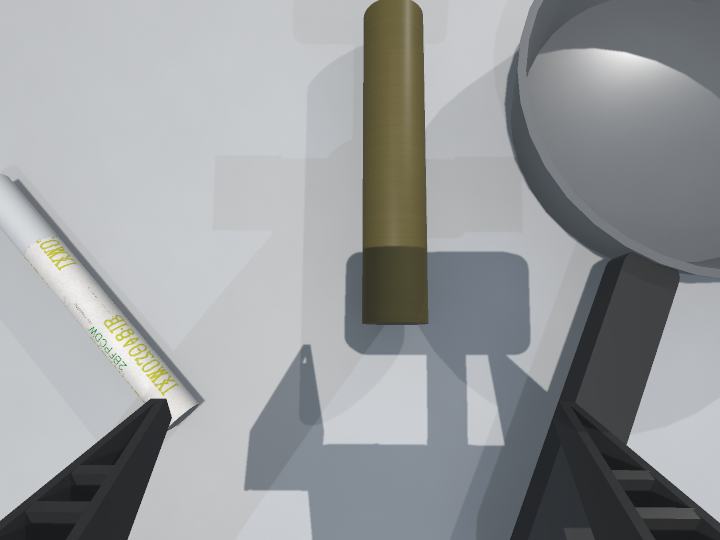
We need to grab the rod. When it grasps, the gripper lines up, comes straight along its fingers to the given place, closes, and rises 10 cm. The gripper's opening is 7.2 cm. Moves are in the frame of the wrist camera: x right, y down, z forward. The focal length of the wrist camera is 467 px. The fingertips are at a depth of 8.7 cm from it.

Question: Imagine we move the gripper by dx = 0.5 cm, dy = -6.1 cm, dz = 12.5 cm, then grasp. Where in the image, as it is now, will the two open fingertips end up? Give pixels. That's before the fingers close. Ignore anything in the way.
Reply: (292, 193) and (451, 194)

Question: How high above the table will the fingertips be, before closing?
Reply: 1.1 cm

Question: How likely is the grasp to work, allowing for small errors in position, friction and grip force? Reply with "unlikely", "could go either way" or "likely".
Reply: likely
